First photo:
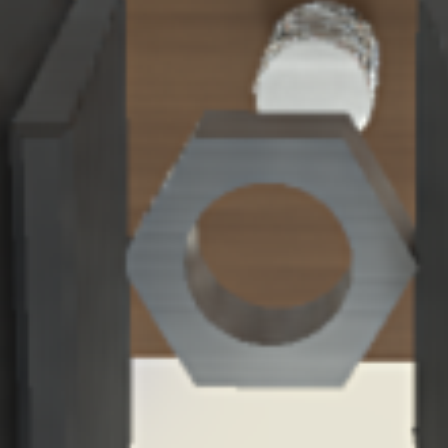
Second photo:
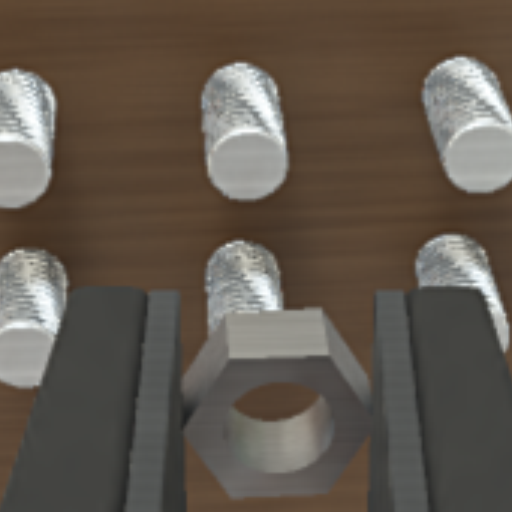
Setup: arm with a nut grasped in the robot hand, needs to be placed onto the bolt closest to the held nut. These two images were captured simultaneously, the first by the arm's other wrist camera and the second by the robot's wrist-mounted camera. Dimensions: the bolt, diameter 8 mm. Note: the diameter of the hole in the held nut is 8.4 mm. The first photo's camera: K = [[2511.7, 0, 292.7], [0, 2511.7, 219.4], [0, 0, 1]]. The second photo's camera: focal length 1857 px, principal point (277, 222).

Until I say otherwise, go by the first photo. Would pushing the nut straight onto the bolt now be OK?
Yes. It's lined up and straight, so guide it straight on.
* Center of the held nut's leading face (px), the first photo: (277, 230)
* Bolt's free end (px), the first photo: (313, 96)
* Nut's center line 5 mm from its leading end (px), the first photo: (270, 255)
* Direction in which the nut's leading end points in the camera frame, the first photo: [0.06, -0.25, 0.97]
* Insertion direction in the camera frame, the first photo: [0.06, -0.25, 0.97]
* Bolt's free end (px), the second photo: (247, 166)
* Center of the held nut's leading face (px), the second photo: (273, 377)
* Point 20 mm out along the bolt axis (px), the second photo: (260, 273)
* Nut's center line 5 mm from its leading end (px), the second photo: (277, 414)
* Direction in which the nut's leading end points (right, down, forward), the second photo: [-0.07, -0.49, 0.87]
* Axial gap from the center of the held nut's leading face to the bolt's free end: 36 mm
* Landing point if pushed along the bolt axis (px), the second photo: (248, 167)
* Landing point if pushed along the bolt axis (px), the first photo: (312, 94)
